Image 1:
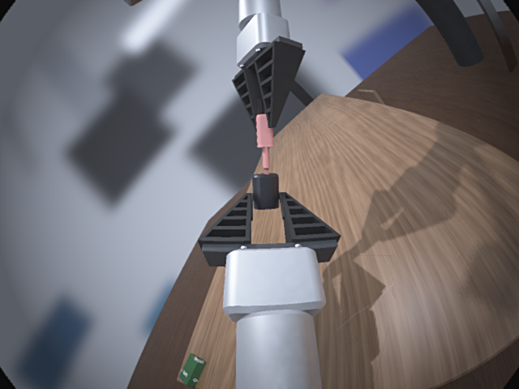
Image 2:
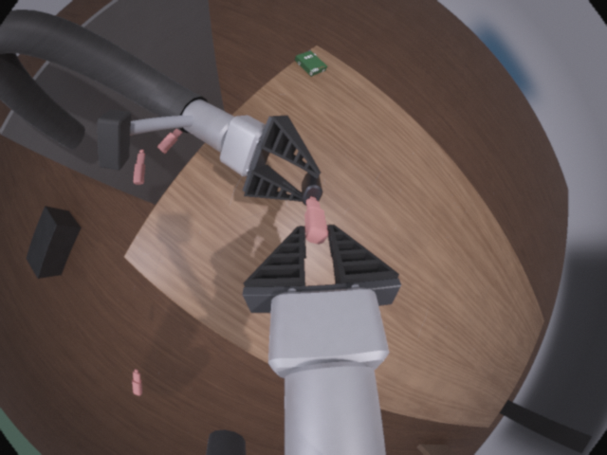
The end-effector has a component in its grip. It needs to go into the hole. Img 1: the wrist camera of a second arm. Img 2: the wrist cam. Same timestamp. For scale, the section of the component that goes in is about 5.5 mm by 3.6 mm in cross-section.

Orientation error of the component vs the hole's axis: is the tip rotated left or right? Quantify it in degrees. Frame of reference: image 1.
0 deg
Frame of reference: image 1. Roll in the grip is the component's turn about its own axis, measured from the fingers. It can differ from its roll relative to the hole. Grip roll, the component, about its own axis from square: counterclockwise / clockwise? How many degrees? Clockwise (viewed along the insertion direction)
Unclear from this view: probably between 58 deg clockwise and 17 deg clockwise. I'd look again from closer, or from another side.
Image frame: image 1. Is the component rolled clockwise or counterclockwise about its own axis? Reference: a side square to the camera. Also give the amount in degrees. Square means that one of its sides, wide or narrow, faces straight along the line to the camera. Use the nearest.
Unclear from this view: probably between 49 deg clockwise and 26 deg counterclockwise. I'd look again from closer, or from another side.
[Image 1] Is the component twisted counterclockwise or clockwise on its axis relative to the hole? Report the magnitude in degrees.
Can't tell exactly from this view: probably between 20 deg clockwise and 21 deg counterclockwise. A closer look or another angle would help.
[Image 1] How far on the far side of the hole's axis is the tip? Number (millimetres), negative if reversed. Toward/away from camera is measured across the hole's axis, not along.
0.1
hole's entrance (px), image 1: (266, 174)
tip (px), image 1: (266, 173)
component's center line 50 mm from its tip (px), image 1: (264, 118)
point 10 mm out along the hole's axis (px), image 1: (266, 162)
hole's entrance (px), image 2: (312, 198)
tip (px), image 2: (312, 198)
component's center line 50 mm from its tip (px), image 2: (316, 235)
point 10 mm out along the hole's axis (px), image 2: (313, 204)
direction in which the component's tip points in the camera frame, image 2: [-0.03, -0.64, 0.77]
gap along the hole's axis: 0.2 mm
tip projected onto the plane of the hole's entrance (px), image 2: (312, 198)
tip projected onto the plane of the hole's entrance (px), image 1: (266, 174)
